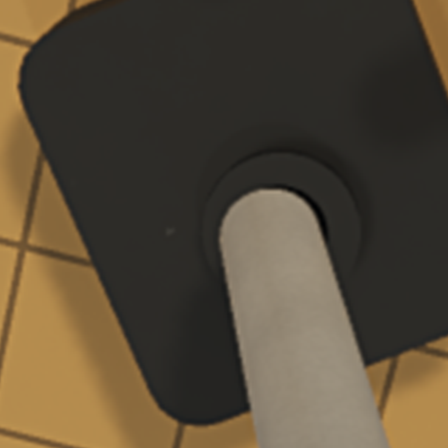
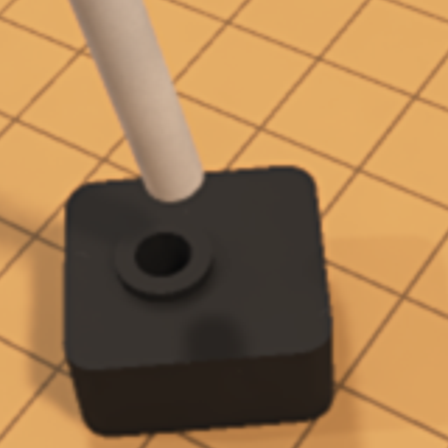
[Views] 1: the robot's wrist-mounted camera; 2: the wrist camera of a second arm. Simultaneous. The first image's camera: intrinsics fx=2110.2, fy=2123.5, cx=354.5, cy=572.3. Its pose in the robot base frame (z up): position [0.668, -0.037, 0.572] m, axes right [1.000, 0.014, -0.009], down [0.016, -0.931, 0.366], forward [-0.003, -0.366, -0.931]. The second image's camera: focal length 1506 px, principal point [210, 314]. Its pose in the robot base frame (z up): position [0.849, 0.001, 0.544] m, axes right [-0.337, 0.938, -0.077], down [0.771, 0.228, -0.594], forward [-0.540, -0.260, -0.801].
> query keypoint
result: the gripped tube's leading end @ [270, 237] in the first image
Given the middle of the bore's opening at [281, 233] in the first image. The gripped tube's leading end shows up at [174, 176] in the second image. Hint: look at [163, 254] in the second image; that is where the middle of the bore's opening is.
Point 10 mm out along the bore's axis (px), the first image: [278, 248]
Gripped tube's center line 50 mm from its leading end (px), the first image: [306, 383]
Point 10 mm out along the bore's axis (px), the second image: [158, 226]
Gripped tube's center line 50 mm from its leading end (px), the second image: [113, 19]
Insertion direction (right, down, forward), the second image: [0.08, 0.59, 0.80]
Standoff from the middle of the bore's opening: 28.2 mm
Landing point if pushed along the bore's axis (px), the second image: [186, 258]
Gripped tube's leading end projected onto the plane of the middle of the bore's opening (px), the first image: [279, 194]
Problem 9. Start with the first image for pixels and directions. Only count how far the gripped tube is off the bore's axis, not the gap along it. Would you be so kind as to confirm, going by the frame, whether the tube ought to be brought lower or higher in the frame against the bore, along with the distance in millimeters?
Lower, 5.5 mm
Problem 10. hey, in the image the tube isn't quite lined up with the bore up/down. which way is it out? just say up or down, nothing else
up
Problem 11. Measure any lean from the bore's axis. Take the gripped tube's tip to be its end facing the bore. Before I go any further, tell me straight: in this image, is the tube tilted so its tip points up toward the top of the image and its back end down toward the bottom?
Yes
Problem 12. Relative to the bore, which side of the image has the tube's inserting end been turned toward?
Left
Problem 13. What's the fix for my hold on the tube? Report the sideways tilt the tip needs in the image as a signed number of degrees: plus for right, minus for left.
7°
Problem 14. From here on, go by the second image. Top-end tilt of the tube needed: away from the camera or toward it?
The top end needs tilting 4° away from the camera.
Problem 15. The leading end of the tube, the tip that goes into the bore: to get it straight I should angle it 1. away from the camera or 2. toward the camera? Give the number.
2
